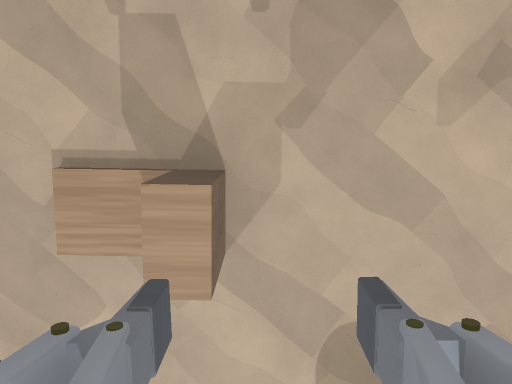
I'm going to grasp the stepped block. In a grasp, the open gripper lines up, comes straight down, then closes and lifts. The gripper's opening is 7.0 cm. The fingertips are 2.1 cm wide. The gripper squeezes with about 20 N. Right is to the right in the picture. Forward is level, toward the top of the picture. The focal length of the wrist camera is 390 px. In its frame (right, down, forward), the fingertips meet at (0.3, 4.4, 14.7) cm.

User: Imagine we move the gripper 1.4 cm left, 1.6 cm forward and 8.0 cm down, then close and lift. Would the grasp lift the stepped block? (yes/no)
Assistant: no
